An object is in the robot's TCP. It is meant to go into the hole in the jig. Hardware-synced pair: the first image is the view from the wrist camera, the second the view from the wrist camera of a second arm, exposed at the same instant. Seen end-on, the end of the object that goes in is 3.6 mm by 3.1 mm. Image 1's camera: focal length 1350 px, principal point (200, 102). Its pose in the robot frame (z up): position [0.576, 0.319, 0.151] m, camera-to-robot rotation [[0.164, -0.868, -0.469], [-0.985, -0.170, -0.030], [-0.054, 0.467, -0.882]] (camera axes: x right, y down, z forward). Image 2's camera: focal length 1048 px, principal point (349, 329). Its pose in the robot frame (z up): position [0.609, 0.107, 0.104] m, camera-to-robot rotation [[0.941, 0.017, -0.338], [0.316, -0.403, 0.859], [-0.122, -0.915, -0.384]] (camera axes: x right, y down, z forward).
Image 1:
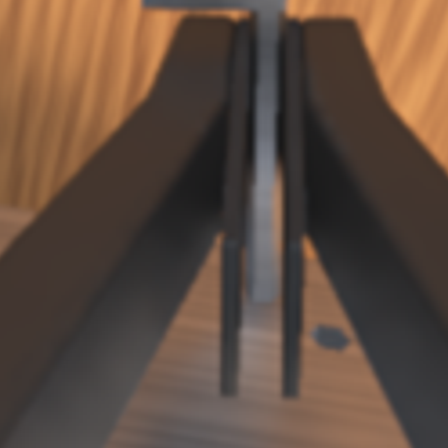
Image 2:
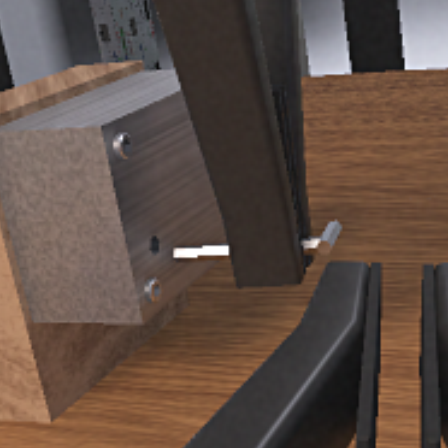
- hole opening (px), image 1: (330, 337)
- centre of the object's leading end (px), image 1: (262, 295)
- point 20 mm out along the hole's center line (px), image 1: (373, 173)
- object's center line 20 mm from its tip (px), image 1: (265, 129)
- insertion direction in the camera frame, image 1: [-0.16, 0.87, 0.47]
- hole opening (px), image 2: (154, 245)
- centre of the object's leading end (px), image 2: (175, 254)
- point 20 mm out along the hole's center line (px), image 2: (237, 244)
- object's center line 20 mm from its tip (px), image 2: (261, 249)
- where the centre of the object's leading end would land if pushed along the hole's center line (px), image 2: (174, 254)
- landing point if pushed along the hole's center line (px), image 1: (261, 298)
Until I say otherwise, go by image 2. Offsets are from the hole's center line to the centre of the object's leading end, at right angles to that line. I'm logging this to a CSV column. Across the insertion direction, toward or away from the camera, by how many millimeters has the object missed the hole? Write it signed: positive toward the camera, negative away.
-8.5
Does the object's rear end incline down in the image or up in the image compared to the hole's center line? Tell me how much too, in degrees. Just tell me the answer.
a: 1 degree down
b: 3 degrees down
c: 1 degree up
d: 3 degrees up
d
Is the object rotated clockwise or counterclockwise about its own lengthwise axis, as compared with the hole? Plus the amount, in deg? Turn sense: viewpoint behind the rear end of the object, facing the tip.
Can't tell exactly from this view: somewhere between 22 degrees clockwise and 12 degrees counterclockwise. I'd look again from closer, or from another side.
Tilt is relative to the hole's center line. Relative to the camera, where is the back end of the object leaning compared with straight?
Away from the camera
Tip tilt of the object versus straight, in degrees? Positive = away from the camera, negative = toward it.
-9°
